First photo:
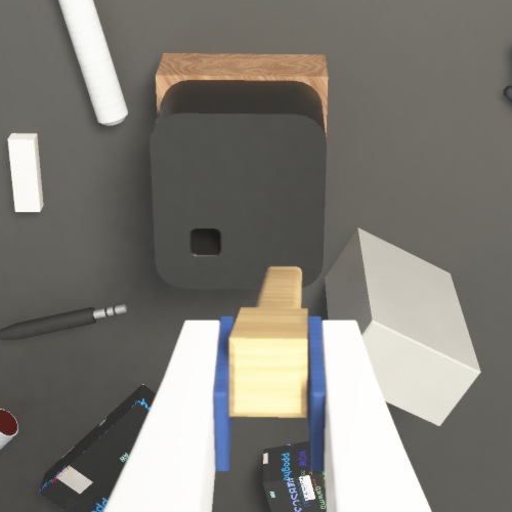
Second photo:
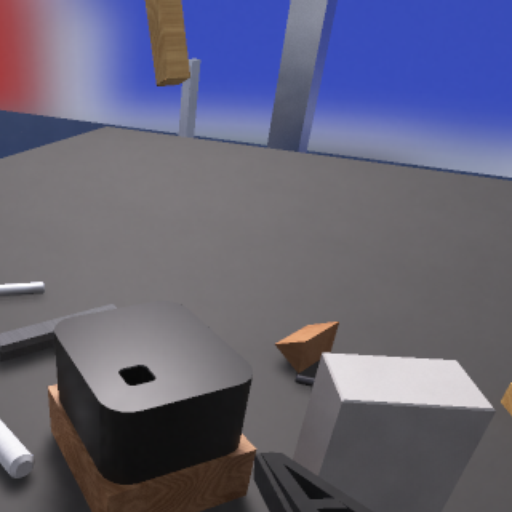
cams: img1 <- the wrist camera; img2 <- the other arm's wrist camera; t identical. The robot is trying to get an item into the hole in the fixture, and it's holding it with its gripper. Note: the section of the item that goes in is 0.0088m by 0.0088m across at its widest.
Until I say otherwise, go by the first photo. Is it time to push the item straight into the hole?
Not yet. Tilt the item's back end 4° right and 22° farther from the camera, pivoting on its tip. Move the item 23.2 mm left and 36.8 mm farther from the camera. Then push it straight in.
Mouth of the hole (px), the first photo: (205, 242)
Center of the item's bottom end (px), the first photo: (284, 284)
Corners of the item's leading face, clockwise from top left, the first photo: (266, 266), (301, 266), (301, 302), (266, 301)
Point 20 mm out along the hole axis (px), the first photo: (201, 273)
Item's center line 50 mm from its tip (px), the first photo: (276, 328)
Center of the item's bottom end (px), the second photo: (173, 81)
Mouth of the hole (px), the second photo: (137, 374)
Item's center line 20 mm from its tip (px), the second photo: (164, 9)
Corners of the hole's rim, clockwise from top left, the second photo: (117, 370), (143, 364), (156, 379), (129, 386)
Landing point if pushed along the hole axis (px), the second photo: (158, 315)
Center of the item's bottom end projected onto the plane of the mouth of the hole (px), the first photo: (283, 148)
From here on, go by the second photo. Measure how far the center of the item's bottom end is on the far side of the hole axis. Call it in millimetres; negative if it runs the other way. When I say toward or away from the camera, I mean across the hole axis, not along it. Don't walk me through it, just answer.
43.0
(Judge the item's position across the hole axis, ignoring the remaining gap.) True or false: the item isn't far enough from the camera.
False
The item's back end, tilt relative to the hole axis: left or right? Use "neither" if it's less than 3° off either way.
Left
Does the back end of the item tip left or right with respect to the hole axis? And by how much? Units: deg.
Left, 12°
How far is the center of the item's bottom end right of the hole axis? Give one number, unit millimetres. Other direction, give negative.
6.9
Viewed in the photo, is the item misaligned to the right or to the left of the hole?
Right
